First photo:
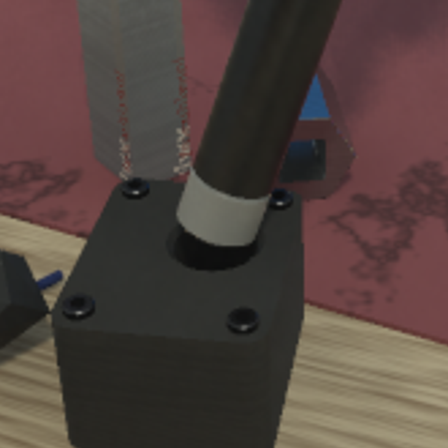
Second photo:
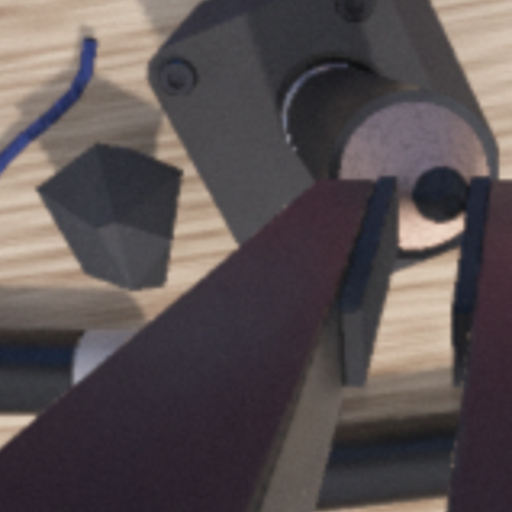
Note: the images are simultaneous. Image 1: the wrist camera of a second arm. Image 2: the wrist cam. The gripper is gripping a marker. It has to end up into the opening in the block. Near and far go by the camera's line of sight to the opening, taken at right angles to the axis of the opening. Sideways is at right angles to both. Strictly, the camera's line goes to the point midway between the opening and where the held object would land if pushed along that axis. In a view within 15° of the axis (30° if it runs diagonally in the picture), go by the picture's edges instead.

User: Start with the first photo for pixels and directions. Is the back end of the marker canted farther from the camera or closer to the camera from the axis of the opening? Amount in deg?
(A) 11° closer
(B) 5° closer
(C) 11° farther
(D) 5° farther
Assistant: D
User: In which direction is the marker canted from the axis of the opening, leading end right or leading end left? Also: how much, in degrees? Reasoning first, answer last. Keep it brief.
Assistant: Leading end at x=215, y=226
50 mm back along its center line: x=288, y=18
If it were straight, that would be at x=203, y=17
The difference has a component of 85.6 px right
At about 5.04 px/mm, that's 85.6 / 5.04 = 17.0 mm
Its back end leans asin(17.0 / 50) = 20° that way, so its leading end points left
Answer: Left, 20°
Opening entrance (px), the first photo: x=215, y=240
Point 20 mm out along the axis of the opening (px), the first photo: x=211, y=163
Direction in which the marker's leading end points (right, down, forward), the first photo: [-0.34, 0.87, 0.36]
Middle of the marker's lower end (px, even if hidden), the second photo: x=335, y=116
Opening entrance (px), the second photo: x=337, y=110
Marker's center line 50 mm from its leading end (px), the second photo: x=364, y=138
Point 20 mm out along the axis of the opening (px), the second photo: x=320, y=150
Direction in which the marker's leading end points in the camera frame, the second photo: [-0.23, -0.08, 0.97]
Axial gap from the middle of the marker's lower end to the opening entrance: 3.7 mm
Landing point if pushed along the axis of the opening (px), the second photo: x=338, y=109
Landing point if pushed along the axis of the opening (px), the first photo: x=216, y=240
